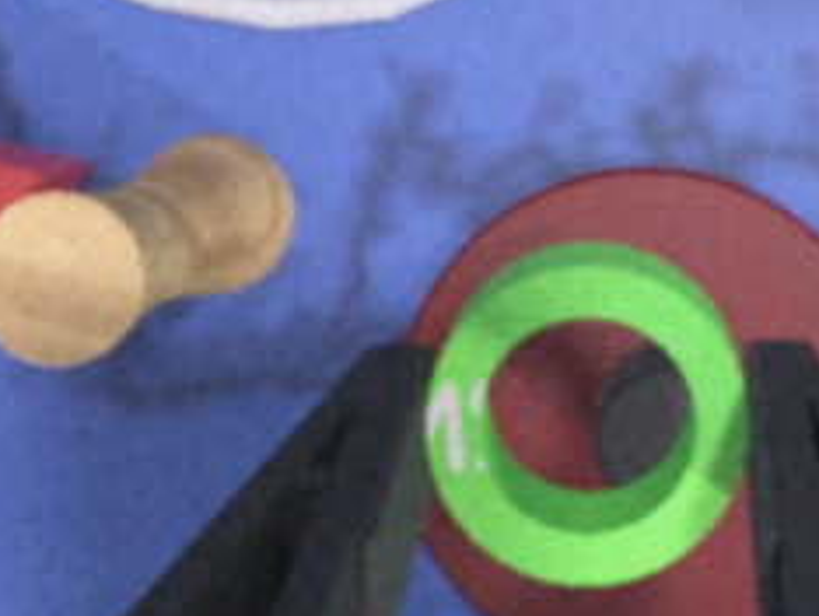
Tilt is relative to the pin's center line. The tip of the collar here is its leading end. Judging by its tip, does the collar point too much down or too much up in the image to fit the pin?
up
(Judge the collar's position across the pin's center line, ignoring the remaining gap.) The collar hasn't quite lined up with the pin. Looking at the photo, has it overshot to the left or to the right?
It has overshot to the left.
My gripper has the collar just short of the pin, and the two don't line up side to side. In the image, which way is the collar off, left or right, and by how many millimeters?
Left, 6 mm
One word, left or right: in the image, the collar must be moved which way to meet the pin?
right
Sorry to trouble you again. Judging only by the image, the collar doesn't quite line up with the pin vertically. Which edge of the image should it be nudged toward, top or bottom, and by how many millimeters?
Bottom, 16 mm
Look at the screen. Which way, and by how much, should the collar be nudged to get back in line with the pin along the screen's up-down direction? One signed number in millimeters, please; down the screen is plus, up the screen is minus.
+16 mm
